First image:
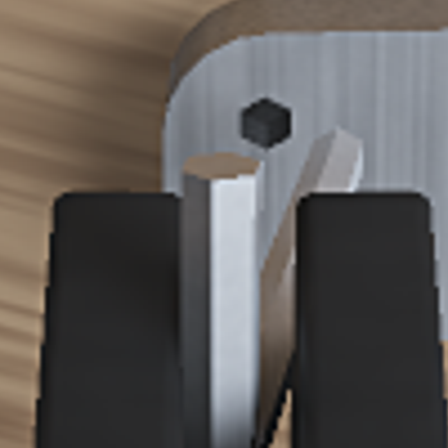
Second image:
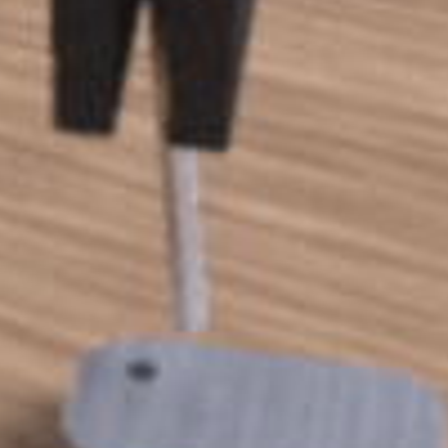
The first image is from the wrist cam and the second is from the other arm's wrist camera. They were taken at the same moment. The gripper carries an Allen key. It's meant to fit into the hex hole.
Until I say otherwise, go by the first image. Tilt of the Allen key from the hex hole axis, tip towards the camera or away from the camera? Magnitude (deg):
away, 6 degrees
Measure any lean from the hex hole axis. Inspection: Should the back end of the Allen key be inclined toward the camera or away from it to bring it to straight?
The back end should be inclined 6° away from the camera.
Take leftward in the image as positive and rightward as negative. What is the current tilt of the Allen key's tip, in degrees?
-9°
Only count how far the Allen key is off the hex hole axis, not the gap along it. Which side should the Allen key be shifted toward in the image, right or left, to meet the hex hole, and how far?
Left, 5.2 mm
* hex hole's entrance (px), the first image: (265, 123)
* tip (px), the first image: (338, 152)
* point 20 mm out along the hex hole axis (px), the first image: (268, 247)
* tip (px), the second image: (190, 327)
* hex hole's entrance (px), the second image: (142, 371)
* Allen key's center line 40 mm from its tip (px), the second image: (164, 10)
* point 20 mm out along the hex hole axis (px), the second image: (154, 227)
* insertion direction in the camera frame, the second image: [-0.09, 0.87, 0.48]
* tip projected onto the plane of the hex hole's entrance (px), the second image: (186, 374)
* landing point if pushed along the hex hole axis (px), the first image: (335, 115)
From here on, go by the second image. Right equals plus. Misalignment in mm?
5.2 mm
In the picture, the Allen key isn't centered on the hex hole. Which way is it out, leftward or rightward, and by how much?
Rightward, 5.2 mm
